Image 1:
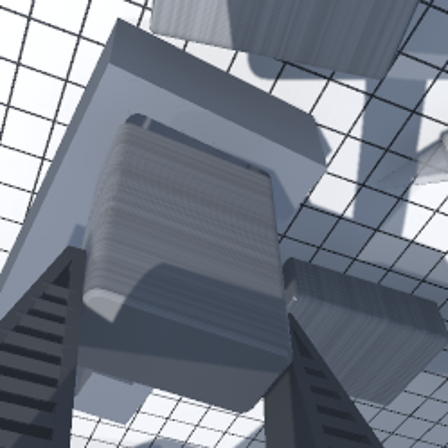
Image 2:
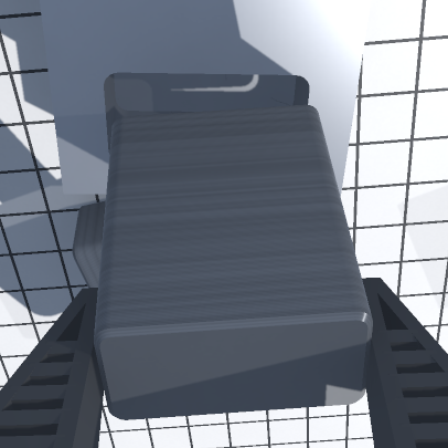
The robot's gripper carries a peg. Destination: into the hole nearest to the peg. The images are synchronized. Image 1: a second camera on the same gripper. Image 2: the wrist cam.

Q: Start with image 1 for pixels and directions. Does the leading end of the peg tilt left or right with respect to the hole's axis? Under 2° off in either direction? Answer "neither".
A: neither
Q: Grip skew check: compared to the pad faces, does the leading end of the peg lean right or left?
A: right
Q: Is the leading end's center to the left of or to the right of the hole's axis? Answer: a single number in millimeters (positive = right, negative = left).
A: -1
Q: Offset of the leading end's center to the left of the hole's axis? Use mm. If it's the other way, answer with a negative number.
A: +1
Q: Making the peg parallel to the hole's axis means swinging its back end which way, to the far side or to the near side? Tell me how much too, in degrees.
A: 0°
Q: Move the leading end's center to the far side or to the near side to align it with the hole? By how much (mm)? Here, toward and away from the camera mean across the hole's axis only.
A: far side, 3 mm
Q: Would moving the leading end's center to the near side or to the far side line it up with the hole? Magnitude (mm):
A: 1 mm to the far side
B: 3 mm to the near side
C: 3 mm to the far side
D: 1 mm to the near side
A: C
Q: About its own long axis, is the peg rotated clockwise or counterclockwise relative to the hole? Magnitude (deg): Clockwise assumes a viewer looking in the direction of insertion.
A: counterclockwise, 4°
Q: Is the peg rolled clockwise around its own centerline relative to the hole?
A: no
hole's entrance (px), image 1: [186, 175]
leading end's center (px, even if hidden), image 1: [184, 181]
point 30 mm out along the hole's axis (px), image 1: [186, 255]
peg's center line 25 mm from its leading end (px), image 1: [180, 250]
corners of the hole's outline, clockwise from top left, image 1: [131, 109], [275, 175], [233, 232], [97, 175]
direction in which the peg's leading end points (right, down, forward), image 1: [0.04, -0.67, 0.74]
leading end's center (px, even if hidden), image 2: [217, 152]
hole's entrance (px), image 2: [206, 120]
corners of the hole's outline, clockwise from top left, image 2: [102, 72], [311, 75], [301, 165], [109, 163]
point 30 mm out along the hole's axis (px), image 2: [208, 218]
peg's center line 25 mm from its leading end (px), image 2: [224, 237]
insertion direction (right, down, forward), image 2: [-0.03, -0.68, 0.74]
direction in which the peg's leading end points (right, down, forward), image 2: [-0.06, -0.67, 0.74]
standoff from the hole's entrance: 7 mm
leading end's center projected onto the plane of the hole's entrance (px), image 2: [216, 132]
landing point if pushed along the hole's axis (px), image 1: [184, 164]
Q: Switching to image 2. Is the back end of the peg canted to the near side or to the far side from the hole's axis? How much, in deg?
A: 0°
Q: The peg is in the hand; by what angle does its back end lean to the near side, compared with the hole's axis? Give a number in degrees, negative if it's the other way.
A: 0
